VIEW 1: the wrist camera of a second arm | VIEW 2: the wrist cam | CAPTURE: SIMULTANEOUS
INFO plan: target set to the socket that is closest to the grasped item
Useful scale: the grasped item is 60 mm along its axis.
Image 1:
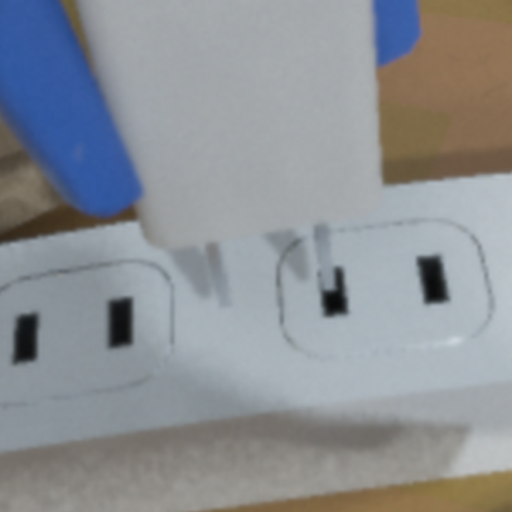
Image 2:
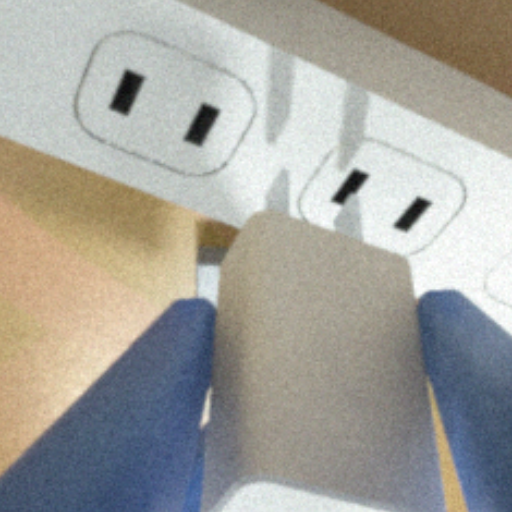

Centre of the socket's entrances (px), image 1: (383, 285)
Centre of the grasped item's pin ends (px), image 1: (275, 281)
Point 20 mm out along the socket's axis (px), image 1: (375, 173)
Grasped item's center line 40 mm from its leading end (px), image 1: (230, 21)
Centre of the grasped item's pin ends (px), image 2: (312, 194)
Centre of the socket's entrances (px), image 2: (381, 201)
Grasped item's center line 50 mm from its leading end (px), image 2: (320, 455)
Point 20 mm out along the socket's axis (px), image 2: (390, 285)
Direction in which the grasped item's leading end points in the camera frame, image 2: [0.02, -0.74, 0.67]
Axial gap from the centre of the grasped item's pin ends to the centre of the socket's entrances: 5 mm
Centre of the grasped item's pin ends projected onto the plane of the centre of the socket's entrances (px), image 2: (311, 176)
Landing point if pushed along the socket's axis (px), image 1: (279, 304)
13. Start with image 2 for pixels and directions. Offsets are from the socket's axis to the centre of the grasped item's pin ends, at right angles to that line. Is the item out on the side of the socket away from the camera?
No
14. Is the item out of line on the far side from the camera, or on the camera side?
On the camera side, 7 mm.
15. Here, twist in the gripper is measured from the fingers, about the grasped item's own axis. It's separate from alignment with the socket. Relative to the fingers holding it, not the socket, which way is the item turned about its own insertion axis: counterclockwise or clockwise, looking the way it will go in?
Clockwise
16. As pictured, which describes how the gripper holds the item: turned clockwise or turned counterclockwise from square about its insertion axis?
It's held turned clockwise from square.
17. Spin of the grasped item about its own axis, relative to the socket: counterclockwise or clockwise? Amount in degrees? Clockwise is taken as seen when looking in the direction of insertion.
Counterclockwise, 3 degrees
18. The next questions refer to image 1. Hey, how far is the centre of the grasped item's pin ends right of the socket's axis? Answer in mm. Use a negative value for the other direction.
-13
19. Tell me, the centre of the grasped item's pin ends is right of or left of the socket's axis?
Left
